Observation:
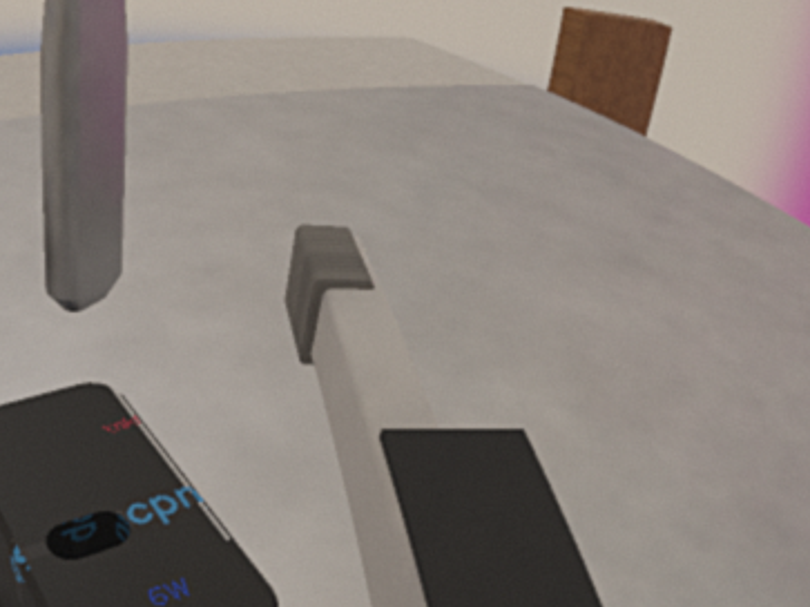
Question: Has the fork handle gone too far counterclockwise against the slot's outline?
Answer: Yes
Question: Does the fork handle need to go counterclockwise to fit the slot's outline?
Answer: No
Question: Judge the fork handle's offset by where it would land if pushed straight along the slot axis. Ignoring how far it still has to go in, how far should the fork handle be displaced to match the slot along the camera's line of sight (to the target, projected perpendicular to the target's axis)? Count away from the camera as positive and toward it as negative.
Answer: +2 mm
